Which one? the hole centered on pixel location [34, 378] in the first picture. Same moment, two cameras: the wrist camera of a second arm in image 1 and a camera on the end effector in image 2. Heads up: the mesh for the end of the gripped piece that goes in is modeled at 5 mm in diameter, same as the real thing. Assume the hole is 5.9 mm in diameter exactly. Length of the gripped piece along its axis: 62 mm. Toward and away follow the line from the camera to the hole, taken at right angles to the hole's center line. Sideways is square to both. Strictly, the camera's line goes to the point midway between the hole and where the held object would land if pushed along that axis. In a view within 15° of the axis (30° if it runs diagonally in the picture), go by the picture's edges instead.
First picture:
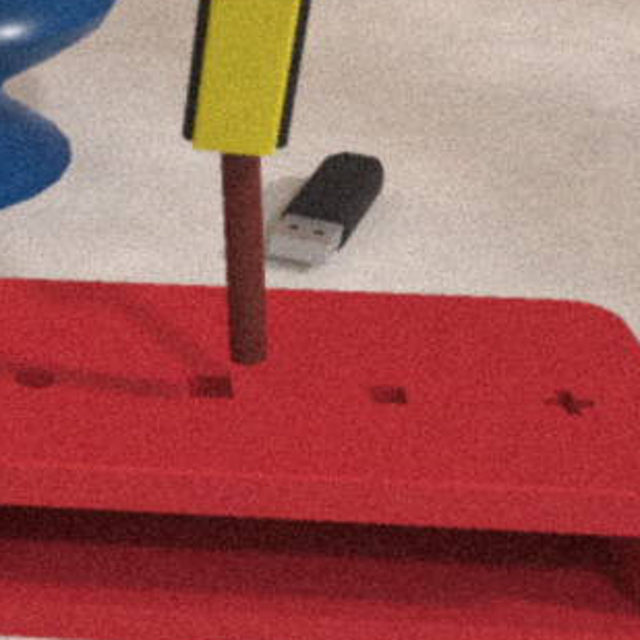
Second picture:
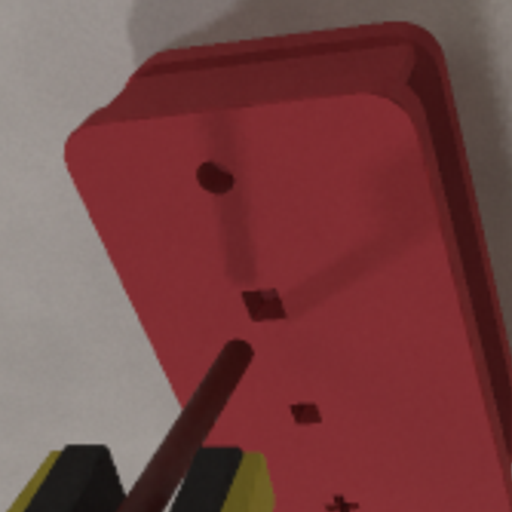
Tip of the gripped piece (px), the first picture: [248, 357]
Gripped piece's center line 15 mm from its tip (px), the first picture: [244, 255]
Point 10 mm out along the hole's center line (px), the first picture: [39, 316]
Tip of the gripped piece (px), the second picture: [238, 352]
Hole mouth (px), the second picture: [215, 178]
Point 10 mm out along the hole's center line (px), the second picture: [192, 211]
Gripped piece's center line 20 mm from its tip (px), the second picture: [196, 420]
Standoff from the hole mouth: 6.9 mm
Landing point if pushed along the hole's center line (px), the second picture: [251, 326]
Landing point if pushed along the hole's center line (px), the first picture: [241, 400]
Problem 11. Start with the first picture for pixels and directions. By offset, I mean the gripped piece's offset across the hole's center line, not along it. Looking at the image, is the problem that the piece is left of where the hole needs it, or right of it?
It's right of it.
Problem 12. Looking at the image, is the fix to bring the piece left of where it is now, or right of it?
The fix is to bring it left.
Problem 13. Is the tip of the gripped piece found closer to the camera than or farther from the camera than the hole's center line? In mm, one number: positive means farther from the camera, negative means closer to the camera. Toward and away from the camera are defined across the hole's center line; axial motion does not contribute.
-0.4
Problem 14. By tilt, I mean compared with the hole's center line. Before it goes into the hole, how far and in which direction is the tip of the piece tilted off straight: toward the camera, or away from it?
3° toward the camera
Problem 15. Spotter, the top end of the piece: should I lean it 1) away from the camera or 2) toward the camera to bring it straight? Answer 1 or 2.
2
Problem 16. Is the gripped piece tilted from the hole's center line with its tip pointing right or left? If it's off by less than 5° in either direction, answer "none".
Right
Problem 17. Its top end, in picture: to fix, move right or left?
right
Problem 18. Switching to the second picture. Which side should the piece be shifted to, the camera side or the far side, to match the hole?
The camera side, 24.0 mm.
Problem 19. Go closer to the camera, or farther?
Closer.
